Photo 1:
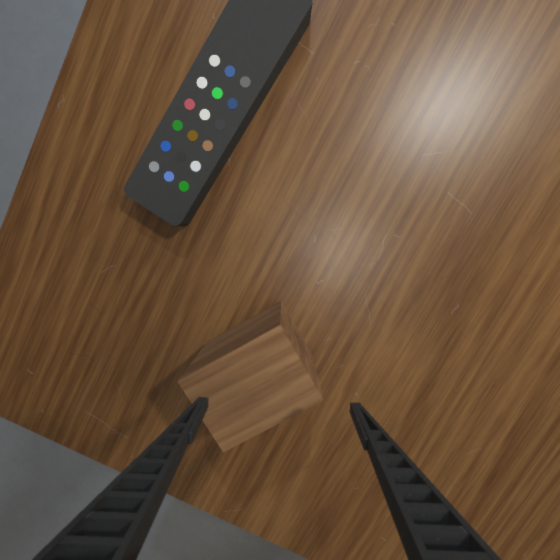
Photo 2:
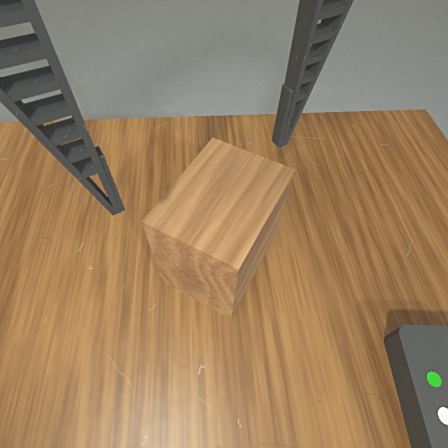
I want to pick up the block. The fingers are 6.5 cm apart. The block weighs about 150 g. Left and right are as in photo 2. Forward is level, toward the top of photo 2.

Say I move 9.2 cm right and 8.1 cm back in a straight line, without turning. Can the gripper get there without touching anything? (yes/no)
yes
